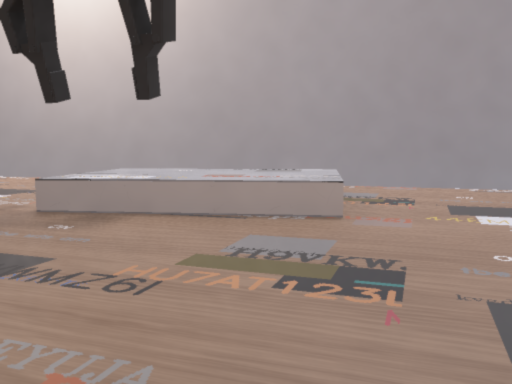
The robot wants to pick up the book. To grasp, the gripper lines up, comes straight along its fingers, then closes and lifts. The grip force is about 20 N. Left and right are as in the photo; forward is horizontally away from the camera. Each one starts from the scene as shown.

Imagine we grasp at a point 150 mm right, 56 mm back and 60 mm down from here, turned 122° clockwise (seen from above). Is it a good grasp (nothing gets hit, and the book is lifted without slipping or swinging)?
No.

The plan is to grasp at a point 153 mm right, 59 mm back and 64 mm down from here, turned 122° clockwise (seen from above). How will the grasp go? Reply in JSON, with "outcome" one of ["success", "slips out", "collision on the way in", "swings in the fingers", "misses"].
{"outcome": "slips out"}
